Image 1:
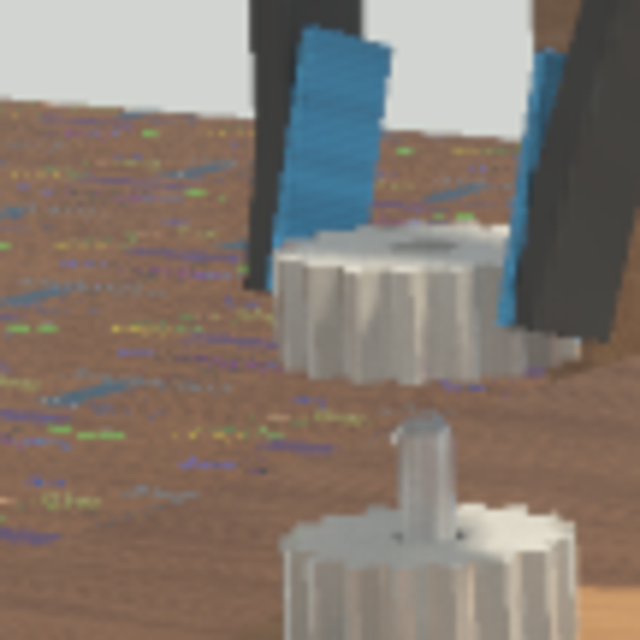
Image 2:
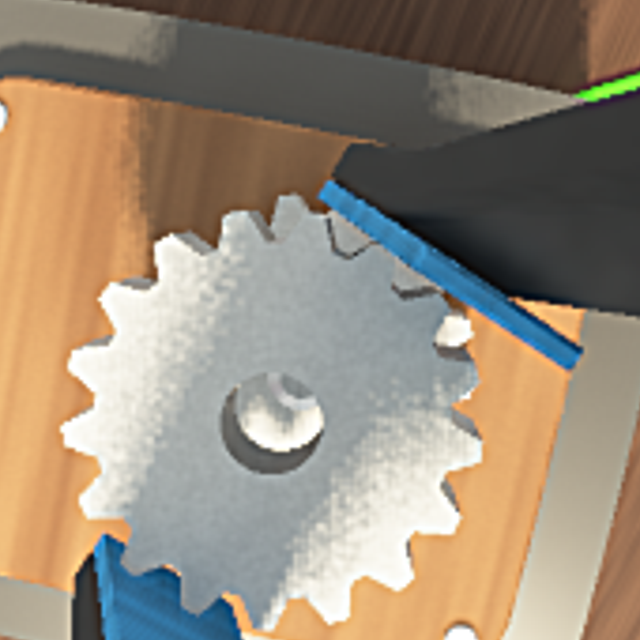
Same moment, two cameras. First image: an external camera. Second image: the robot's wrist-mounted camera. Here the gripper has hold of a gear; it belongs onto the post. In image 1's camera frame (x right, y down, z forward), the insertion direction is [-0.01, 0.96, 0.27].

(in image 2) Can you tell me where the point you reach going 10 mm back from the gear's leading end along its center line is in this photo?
(274, 418)

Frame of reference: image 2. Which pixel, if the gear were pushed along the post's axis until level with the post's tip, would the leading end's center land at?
(286, 392)

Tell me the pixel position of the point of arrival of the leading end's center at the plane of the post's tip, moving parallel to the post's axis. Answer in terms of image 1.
(432, 422)

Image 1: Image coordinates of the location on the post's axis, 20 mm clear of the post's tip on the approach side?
(414, 262)

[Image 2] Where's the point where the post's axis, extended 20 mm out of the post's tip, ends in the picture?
(289, 403)

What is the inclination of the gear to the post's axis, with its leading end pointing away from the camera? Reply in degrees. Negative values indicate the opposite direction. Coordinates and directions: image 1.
0.0

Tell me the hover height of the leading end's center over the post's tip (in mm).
8.6 mm

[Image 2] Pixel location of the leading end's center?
(281, 403)

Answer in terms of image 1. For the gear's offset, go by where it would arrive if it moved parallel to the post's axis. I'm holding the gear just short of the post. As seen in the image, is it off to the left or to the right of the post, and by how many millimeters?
To the right, 1.2 mm

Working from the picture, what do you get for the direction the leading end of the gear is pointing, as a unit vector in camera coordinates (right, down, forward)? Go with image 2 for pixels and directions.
[0.25, -0.15, 0.96]

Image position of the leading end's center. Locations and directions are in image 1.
(429, 355)

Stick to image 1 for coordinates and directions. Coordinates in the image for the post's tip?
(422, 420)

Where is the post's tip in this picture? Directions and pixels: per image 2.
(301, 377)

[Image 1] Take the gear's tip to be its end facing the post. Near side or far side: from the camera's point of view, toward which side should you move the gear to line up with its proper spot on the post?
Far side

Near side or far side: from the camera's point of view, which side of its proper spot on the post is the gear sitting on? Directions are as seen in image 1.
Near side

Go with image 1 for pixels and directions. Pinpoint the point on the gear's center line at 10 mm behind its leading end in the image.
(425, 276)
